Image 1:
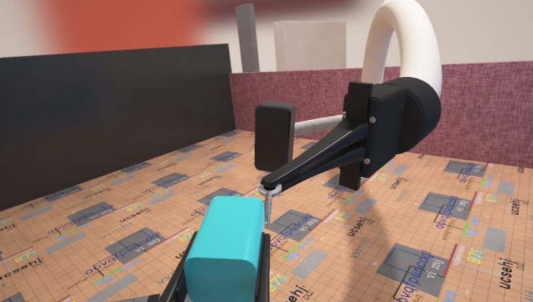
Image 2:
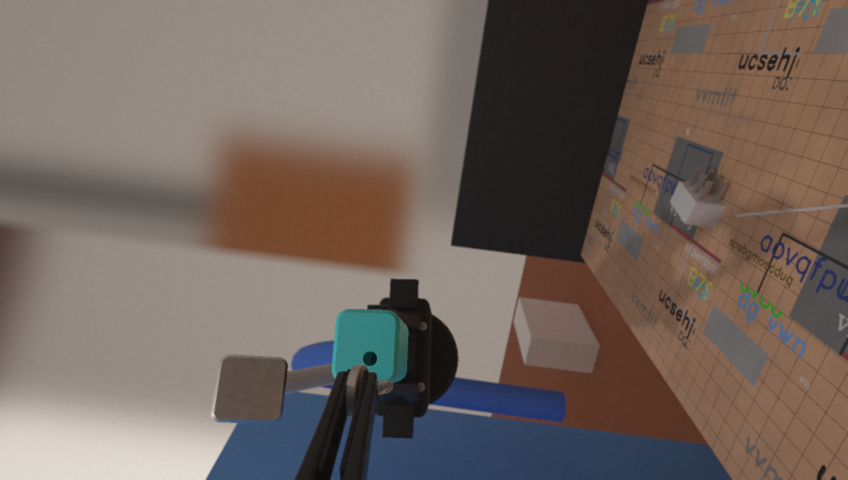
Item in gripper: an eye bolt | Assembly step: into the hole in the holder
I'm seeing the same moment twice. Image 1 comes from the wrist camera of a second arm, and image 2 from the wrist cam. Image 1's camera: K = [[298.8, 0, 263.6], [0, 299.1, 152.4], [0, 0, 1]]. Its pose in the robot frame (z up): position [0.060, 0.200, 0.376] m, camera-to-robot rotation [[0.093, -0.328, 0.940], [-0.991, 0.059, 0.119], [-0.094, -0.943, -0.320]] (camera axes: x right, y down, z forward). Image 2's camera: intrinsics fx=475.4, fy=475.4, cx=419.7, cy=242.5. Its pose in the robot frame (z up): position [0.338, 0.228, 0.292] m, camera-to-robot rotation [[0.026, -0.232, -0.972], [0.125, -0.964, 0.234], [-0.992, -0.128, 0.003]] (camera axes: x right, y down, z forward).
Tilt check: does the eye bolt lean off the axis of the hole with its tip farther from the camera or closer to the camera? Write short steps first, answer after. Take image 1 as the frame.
Tip at (265, 226)
20 mm back along its center line: (268, 198)
If it were straight, that would be at (268, 202)
The difference has a component of 4.4 px closer to the camera
At about 1.59 px/mm, that's 4.4 / 1.59 = 2.8 mm
Its tail end leans asin(2.8 / 20) = 8° that way, so its tip points farther from the camera
Answer: farther

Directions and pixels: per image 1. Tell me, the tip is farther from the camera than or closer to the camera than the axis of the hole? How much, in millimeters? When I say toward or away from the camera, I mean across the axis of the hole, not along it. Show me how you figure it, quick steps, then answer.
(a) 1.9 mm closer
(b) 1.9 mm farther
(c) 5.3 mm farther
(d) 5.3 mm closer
Tip at (265, 226), hole at (247, 218)
Gap along the axis ≈ 3.7 mm
Pushed straight in, it lands at (264, 231)
Its miss has a component of 9.4 px farther from the camera
Scale that way ≈ 1.76 px/mm
Offset = 9.4 / 1.76 = 5.3 mm
Answer: c
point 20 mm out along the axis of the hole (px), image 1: (252, 195)
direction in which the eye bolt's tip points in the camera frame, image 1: [-0.09, 0.52, -0.85]
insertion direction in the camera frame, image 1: [-0.07, 0.40, -0.91]
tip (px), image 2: (387, 385)
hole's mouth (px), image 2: (369, 358)
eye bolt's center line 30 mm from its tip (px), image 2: (357, 391)
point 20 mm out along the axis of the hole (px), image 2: (359, 357)
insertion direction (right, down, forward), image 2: [0.05, 0.25, 0.97]
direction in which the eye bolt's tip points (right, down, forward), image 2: [0.19, 0.24, 0.95]
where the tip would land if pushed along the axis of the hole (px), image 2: (388, 385)
